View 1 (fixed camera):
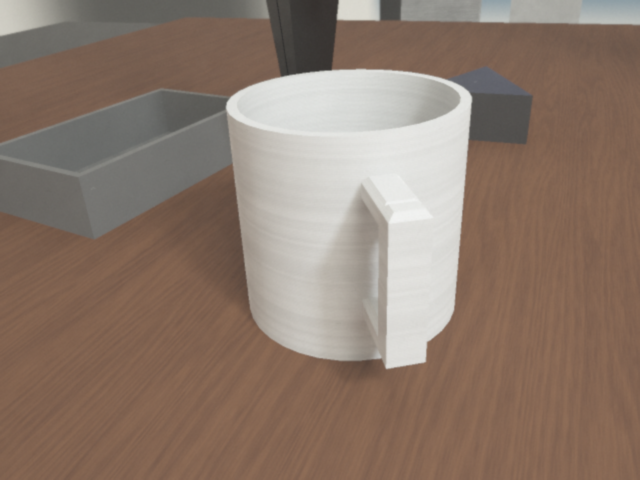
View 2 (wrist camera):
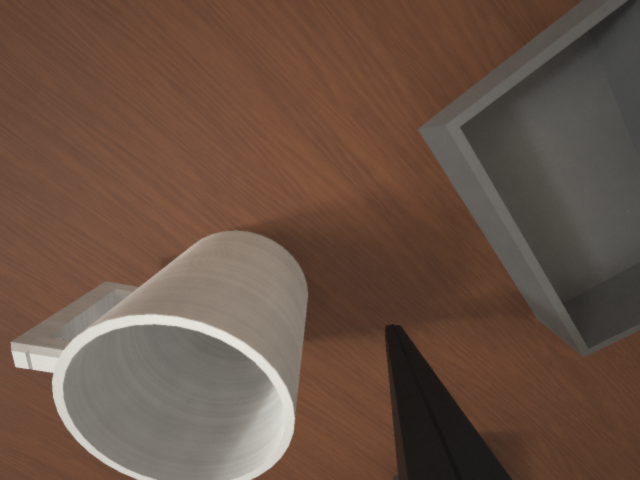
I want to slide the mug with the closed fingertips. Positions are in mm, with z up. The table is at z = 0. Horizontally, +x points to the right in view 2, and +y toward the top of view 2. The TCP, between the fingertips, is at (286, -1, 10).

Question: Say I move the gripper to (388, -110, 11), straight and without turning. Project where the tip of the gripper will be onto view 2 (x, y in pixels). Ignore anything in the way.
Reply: (517, 454)

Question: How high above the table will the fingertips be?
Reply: 11 mm

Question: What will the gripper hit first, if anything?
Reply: Nothing

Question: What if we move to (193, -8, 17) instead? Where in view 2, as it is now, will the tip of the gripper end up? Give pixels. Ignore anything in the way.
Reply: (238, 345)

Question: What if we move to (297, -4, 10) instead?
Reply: (409, 332)

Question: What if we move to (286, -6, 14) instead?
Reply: (393, 341)

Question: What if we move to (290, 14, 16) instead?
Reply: (403, 314)
